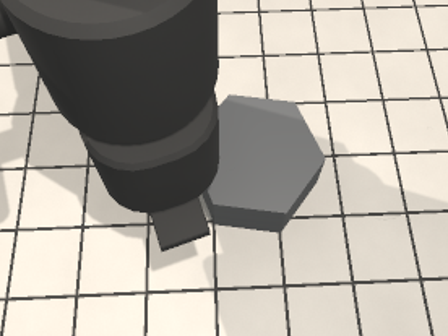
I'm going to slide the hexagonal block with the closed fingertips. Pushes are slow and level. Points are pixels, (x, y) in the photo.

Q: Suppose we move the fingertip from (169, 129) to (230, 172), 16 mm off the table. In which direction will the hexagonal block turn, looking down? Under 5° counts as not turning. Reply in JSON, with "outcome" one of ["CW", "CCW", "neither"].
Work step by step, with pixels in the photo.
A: In the photo, it goes mostly right.
The center of mass is at (254, 163).
The push's line passes below the center of mass.
Pushing right, below the center of mass, turns it counterclockwise.
Answer: {"outcome": "CCW"}
